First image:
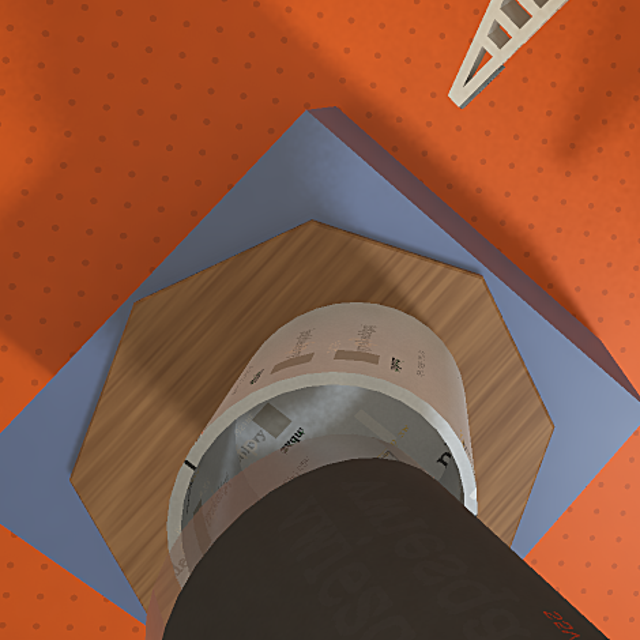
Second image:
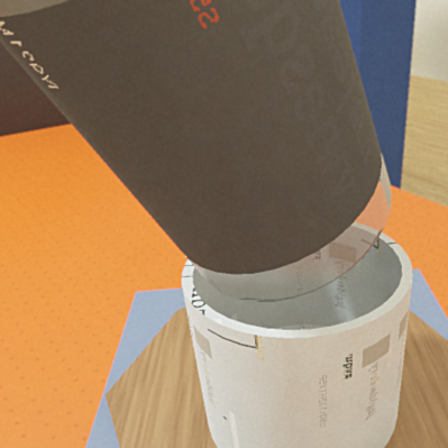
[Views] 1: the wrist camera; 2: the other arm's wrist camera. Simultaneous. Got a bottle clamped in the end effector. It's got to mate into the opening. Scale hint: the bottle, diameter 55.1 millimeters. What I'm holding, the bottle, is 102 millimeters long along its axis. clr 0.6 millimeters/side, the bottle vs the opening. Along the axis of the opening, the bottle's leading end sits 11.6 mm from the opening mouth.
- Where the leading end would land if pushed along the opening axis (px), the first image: (315, 539)
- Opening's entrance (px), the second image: (298, 264)
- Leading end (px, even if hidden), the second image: (291, 218)
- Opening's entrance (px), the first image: (327, 518)
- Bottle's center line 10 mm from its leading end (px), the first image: (324, 603)
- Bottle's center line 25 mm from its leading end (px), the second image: (252, 146)
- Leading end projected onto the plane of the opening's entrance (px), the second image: (292, 256)

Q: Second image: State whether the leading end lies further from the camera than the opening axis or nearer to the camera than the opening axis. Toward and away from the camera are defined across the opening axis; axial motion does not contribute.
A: Further

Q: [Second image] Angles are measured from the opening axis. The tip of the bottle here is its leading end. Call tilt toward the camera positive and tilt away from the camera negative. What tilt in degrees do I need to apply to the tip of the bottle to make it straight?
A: +19°

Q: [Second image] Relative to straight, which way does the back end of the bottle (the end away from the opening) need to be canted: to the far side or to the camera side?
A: Far side
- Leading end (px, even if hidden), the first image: (306, 574)

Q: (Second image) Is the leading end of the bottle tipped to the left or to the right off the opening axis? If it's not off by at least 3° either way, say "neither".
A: Right

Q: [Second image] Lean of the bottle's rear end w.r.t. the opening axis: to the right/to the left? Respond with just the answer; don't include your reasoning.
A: Left
